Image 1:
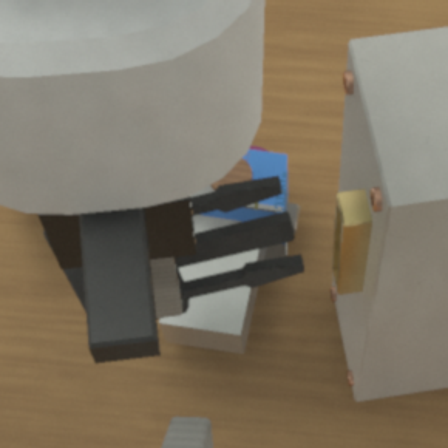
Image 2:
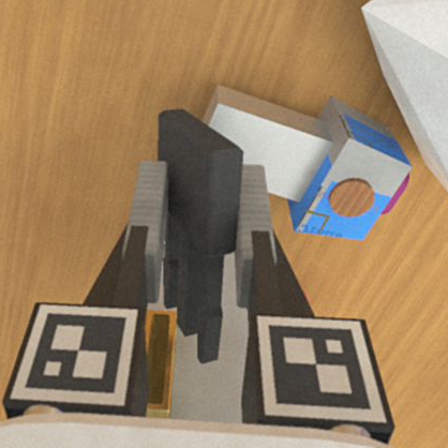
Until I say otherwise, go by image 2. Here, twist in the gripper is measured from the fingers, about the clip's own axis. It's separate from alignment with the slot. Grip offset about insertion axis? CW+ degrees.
-26°

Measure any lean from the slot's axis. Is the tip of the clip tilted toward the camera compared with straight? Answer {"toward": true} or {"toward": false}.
{"toward": true}

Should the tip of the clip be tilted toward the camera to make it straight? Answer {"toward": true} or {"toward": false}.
{"toward": false}

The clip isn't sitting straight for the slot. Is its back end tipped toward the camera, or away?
Away

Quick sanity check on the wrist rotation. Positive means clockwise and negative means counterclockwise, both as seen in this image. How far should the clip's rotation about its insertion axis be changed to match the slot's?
26°

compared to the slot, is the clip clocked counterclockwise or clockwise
counterclockwise

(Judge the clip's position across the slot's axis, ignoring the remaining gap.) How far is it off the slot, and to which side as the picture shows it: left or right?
7.8 mm to the right

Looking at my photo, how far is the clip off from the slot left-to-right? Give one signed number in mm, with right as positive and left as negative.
+7.8 mm
